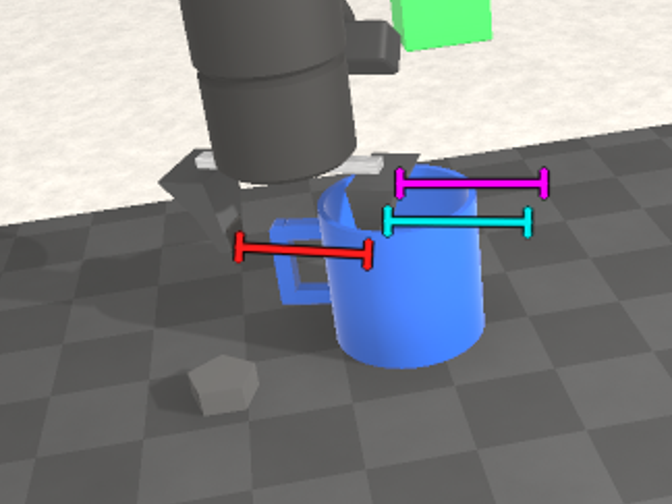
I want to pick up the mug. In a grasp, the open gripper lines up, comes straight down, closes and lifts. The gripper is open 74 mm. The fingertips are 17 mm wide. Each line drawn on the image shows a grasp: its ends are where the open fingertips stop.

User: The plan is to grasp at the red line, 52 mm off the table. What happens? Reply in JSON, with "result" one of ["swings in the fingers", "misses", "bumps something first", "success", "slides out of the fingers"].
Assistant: {"result": "success"}
